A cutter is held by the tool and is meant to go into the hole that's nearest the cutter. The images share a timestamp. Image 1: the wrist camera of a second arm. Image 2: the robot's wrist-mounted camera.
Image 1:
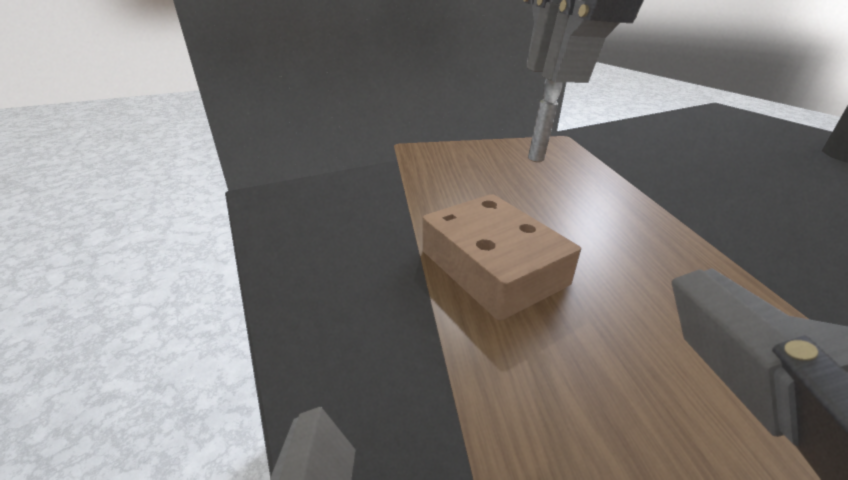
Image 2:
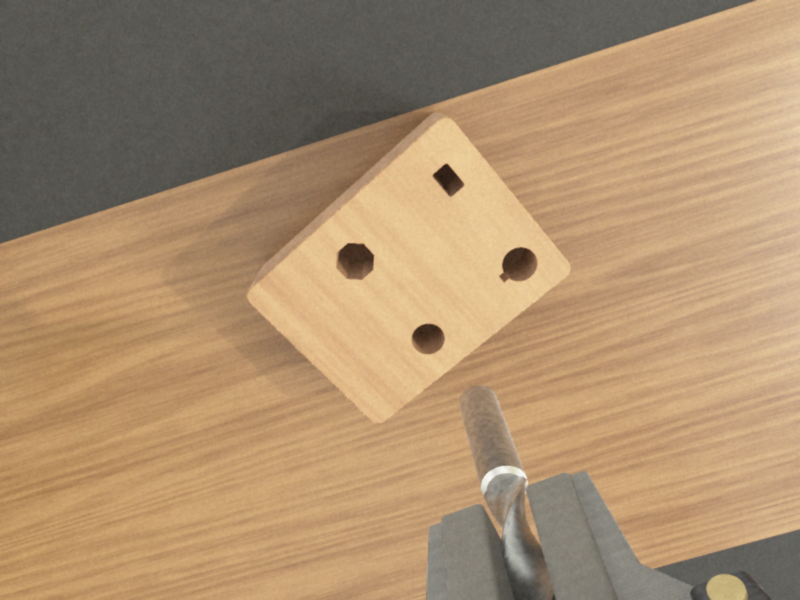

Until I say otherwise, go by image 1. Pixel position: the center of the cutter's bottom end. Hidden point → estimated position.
[535, 159]
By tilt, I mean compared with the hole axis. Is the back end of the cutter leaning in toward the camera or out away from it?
away
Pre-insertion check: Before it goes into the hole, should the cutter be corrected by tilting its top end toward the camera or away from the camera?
Its top end should be tilted 2° toward the camera.
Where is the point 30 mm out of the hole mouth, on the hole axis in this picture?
[535, 185]
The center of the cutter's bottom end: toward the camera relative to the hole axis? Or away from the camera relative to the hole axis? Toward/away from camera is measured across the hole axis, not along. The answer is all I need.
away
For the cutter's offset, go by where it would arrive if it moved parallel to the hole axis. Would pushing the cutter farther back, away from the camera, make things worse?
Yes
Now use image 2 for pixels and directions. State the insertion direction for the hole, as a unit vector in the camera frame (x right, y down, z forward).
[-0.04, -0.34, 0.94]
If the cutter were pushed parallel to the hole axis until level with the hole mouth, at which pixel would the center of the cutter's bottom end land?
[457, 336]
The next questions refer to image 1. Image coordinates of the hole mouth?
[527, 228]
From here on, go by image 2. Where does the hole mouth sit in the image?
[428, 339]
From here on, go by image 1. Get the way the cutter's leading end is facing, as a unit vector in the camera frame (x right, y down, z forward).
[-0.07, 0.85, 0.53]
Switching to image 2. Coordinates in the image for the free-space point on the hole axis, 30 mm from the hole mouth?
[436, 382]
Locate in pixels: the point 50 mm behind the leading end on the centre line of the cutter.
[523, 545]
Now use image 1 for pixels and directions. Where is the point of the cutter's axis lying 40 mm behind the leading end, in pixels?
[552, 89]
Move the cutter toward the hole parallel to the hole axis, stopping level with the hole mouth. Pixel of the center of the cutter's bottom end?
[525, 220]
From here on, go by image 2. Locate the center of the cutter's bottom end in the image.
[477, 399]
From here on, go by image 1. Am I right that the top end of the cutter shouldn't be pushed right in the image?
Yes
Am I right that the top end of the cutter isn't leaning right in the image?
No
